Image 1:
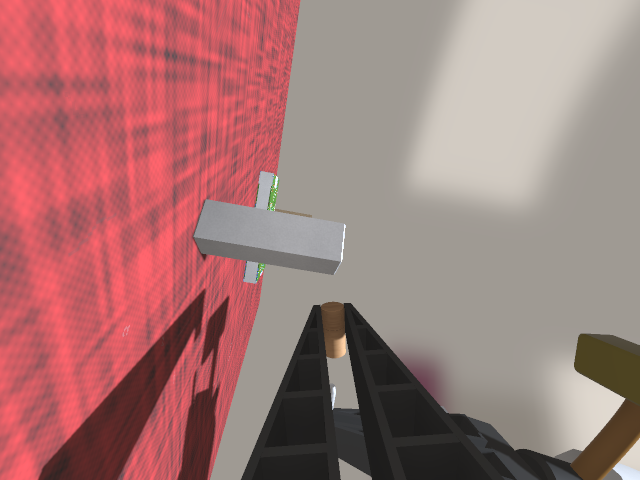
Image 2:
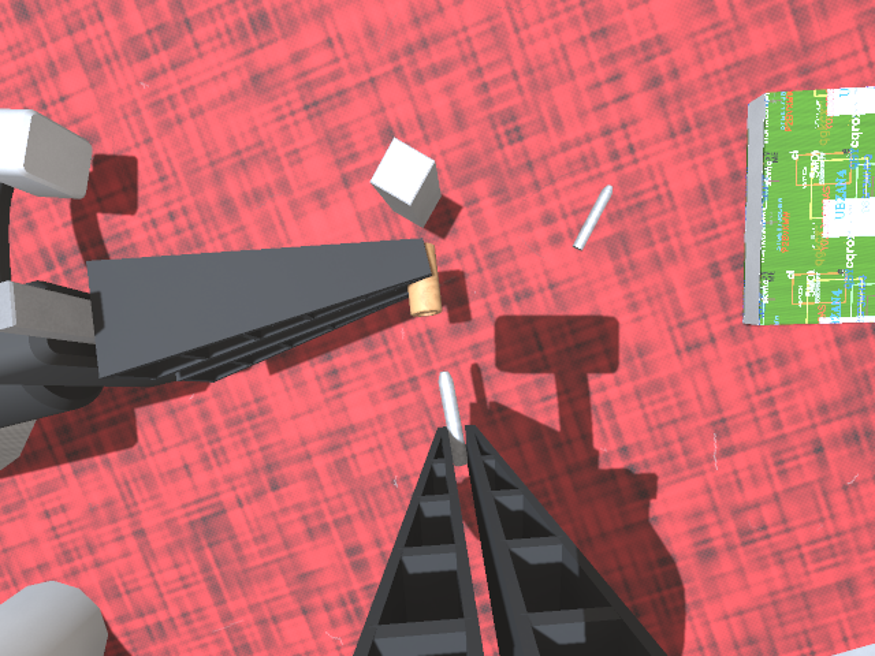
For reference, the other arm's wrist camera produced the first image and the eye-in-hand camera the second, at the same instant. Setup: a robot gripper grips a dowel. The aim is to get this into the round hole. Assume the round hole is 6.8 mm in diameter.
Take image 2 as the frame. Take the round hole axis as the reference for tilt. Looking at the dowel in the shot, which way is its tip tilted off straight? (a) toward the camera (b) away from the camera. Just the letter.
a
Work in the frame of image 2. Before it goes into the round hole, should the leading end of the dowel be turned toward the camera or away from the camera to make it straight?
away
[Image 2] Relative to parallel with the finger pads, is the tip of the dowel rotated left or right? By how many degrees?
7.1° left
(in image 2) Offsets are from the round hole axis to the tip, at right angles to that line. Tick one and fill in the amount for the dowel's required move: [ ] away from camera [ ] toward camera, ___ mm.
Toward camera, 1.5 mm
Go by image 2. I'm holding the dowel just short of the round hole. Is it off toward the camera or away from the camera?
It's off away from the camera.
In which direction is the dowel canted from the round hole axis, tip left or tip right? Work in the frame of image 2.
Left
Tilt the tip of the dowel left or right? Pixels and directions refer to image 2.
Right
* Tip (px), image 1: [332, 385]
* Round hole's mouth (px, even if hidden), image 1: [334, 352]
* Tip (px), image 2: [443, 371]
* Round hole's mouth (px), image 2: [426, 313]
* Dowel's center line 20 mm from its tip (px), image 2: [454, 428]
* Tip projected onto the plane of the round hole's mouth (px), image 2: [437, 313]
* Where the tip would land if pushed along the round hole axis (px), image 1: [330, 348]
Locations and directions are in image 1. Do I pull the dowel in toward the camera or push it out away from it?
Pull it in toward the camera, 3.5 mm.
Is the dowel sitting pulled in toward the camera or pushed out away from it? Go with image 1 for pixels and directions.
Pushed out away from the camera, 3.5 mm.
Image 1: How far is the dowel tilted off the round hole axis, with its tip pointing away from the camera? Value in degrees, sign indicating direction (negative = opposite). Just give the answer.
-3.0
